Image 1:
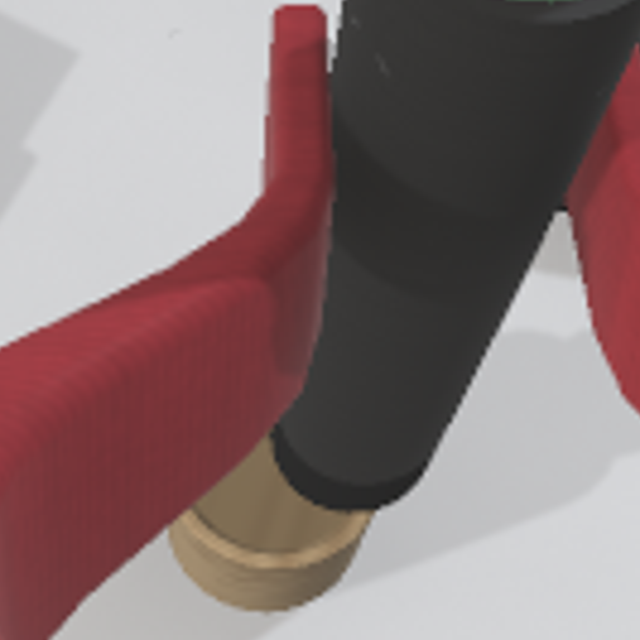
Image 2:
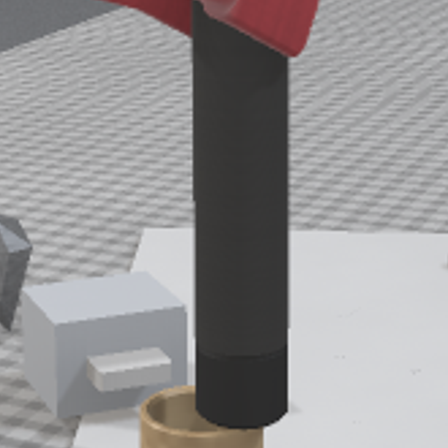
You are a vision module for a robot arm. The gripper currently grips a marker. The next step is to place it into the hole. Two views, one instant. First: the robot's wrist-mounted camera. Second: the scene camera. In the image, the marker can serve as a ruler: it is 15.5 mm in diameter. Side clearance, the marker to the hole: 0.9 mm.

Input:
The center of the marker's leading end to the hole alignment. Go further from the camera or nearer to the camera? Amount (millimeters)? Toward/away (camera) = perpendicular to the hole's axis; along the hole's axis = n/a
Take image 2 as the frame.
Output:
Further, 3.0 mm

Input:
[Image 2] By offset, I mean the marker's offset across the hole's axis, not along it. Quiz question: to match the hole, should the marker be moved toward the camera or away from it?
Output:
Away from it

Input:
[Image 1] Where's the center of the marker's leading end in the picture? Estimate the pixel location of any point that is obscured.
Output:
(351, 438)

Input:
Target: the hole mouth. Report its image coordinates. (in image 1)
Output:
(276, 461)

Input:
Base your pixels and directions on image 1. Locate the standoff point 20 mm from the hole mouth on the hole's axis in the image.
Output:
(287, 404)

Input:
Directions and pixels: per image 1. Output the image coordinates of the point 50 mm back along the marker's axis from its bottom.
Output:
(413, 253)

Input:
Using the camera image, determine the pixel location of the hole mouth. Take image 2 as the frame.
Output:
(201, 408)

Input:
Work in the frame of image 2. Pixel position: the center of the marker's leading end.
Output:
(241, 412)

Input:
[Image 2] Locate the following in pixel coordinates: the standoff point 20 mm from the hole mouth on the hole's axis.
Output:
(200, 298)

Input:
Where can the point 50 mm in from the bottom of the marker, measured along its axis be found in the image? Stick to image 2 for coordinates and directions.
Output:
(240, 126)

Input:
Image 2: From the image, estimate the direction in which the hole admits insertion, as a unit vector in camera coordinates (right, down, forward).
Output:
[0.03, 0.97, 0.24]

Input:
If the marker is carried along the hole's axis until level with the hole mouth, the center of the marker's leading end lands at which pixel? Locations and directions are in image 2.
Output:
(241, 416)

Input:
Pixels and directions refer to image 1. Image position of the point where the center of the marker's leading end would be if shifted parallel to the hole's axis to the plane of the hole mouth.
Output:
(350, 440)

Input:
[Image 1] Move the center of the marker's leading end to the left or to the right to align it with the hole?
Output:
Left

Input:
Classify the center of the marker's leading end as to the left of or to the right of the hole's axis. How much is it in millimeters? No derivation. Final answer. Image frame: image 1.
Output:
Right, 6.4 mm
